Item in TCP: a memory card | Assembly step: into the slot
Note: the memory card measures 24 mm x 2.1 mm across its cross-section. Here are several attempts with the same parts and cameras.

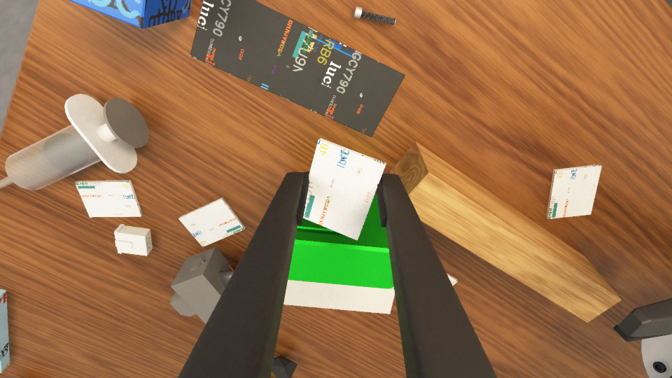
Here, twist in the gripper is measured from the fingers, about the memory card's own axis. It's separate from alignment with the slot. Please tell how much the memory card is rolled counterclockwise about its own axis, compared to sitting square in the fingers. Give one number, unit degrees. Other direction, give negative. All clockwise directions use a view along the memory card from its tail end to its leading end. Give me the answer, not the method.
-16

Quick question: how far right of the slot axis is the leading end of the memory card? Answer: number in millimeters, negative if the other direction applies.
+4.0

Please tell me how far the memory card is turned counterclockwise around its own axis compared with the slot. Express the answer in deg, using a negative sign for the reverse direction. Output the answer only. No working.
-16

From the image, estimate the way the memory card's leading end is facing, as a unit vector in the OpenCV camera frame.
[-0.26, 0.84, 0.48]

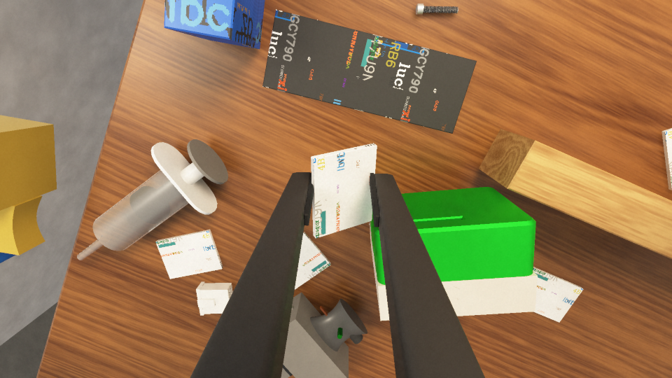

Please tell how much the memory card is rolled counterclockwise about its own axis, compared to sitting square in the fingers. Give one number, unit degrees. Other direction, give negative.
+29

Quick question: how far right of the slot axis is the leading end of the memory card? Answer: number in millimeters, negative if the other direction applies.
-32.8

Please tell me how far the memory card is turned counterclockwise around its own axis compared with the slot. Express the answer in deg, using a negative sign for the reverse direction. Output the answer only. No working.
+29

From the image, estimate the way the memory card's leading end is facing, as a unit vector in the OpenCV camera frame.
[-0.01, 0.86, 0.51]

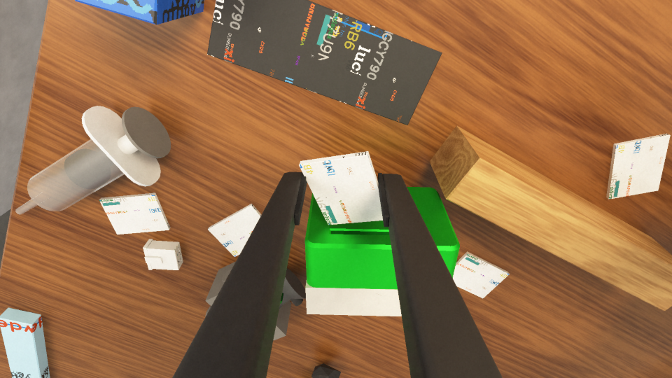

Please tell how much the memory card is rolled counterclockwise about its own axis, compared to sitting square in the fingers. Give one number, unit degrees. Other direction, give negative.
-8

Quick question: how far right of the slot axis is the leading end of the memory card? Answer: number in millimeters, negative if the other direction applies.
-1.8

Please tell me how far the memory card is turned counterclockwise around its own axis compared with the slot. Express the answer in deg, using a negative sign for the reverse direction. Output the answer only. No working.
-10

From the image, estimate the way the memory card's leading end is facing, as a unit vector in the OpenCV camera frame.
[0.30, 0.70, 0.65]

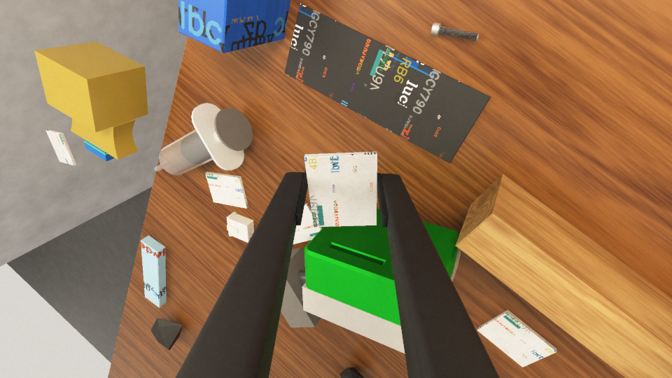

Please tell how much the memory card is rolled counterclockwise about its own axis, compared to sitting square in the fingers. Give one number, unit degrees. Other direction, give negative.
0

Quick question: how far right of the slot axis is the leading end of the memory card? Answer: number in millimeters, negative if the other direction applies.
-4.8

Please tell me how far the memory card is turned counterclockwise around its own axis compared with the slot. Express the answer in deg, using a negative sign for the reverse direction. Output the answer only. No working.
+26

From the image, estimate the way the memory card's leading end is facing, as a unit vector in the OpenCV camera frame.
[0.06, 0.78, 0.62]

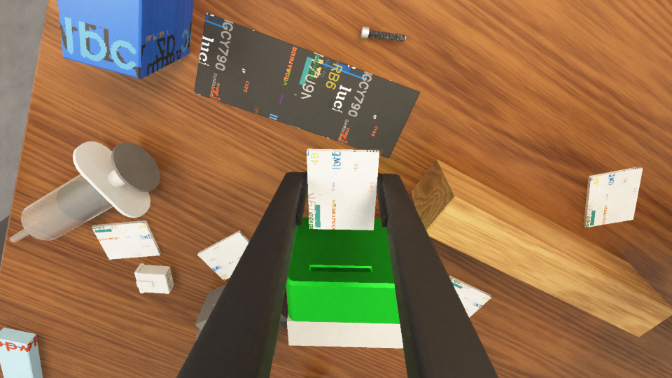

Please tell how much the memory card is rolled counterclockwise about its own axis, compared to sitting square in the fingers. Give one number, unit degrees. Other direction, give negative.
0

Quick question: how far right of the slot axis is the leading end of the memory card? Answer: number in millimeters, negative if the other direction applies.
0.0

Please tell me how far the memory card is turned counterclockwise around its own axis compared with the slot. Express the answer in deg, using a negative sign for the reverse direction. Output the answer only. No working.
0

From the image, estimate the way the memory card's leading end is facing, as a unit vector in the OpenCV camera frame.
[-0.01, 0.86, 0.51]
